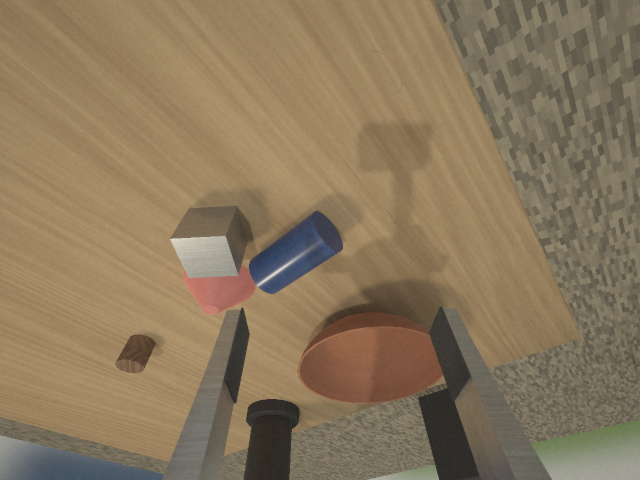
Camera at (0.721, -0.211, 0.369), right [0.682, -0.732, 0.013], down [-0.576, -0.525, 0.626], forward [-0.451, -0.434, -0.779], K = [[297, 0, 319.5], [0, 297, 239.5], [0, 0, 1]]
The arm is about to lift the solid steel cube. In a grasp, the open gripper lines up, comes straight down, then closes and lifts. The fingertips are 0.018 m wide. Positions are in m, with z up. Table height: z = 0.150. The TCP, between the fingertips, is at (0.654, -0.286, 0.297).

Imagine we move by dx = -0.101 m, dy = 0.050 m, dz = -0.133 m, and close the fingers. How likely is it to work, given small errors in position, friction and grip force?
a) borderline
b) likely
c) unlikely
b
